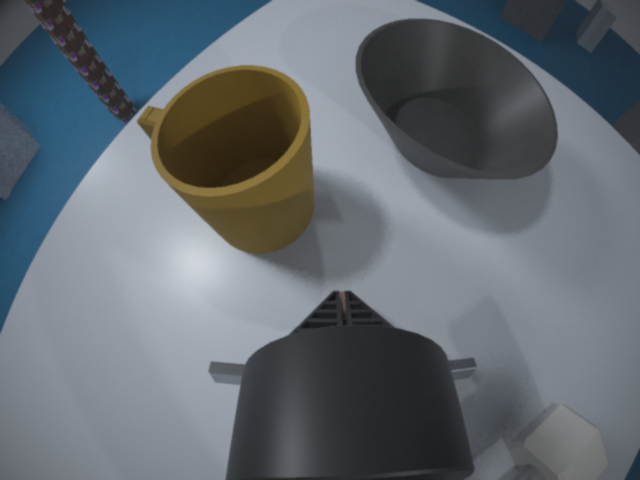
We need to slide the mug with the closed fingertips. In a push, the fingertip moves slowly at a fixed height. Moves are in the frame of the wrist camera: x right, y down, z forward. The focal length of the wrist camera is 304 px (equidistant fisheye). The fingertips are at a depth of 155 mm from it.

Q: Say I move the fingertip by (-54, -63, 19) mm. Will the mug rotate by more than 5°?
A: No.

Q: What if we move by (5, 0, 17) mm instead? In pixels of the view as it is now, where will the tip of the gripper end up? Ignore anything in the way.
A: (348, 289)

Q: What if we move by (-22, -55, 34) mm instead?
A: (302, 198)

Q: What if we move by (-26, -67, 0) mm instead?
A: (292, 166)

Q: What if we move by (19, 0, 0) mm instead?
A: (377, 294)
